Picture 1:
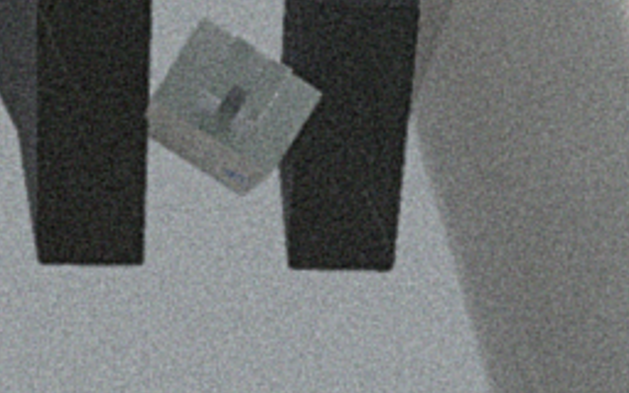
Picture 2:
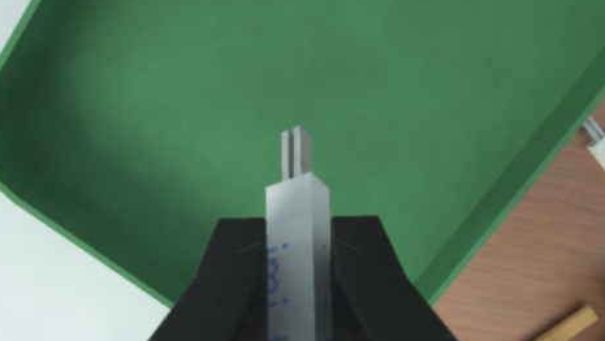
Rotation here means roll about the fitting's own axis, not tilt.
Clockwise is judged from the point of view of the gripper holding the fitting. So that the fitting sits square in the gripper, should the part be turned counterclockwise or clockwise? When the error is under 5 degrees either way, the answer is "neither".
Clockwise
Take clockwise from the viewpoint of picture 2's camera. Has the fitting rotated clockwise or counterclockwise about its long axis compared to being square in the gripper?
Counterclockwise
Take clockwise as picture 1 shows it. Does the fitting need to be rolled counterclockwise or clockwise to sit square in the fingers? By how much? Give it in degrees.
Counterclockwise, 31 degrees
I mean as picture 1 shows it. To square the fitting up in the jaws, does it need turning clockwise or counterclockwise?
Counterclockwise
